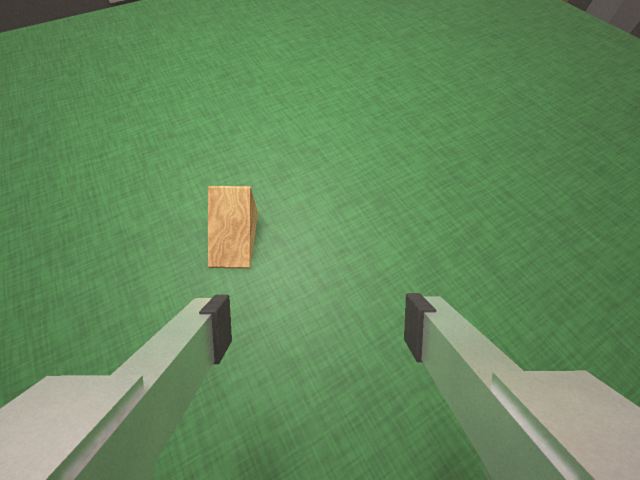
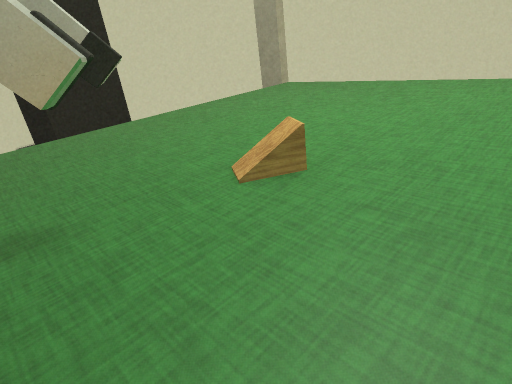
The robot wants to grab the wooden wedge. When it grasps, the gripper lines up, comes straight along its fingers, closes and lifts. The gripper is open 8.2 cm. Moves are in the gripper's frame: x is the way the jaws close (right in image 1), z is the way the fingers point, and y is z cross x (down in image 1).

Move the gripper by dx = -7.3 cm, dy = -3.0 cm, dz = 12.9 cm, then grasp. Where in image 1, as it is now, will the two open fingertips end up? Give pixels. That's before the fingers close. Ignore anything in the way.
(185, 224) and (280, 224)

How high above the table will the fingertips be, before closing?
1.3 cm

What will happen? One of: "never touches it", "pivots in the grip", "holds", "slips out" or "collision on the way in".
holds

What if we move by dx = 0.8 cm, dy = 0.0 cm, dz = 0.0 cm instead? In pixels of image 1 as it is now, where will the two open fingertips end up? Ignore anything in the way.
(247, 318) and (420, 316)

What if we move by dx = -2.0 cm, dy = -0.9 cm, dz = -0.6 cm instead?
(180, 306) and (364, 305)

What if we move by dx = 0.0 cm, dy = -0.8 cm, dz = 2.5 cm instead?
(242, 285) and (392, 284)

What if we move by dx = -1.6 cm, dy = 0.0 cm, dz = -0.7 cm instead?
(190, 325) and (372, 323)
